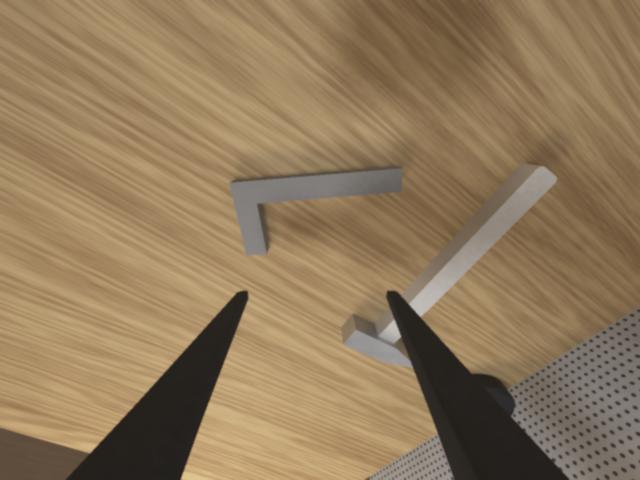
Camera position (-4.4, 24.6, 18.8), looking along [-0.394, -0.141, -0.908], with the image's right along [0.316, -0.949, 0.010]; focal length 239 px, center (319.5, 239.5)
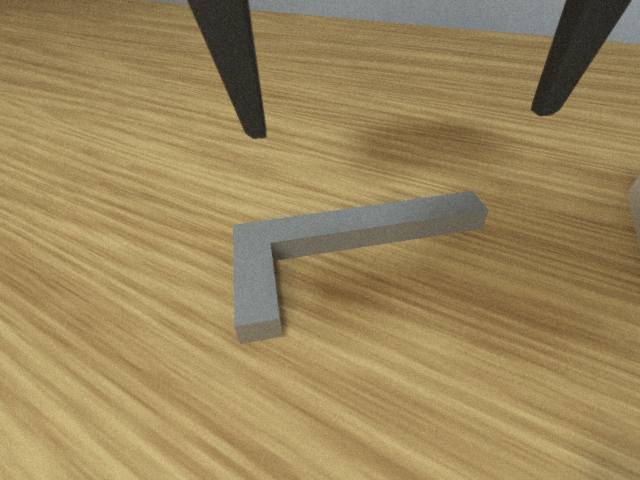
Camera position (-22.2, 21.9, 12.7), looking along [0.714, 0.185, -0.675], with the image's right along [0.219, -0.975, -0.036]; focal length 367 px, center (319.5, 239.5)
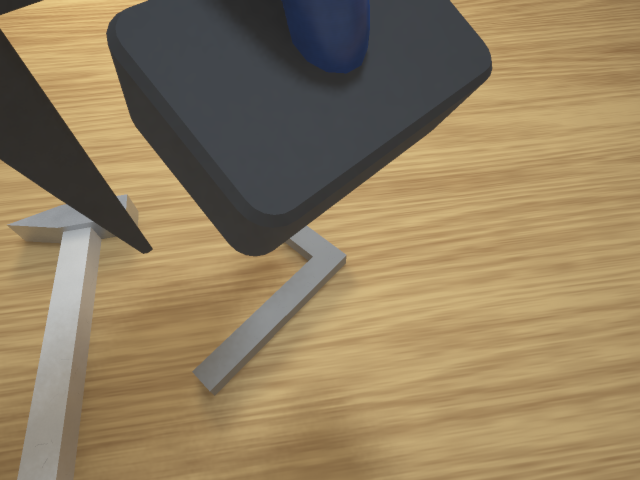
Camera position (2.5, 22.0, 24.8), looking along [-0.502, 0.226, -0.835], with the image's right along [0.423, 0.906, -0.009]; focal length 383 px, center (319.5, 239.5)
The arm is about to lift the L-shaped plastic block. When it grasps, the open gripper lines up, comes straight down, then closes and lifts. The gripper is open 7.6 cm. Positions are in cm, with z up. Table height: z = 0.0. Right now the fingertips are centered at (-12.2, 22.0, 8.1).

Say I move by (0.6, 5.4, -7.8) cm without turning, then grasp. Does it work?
Yes
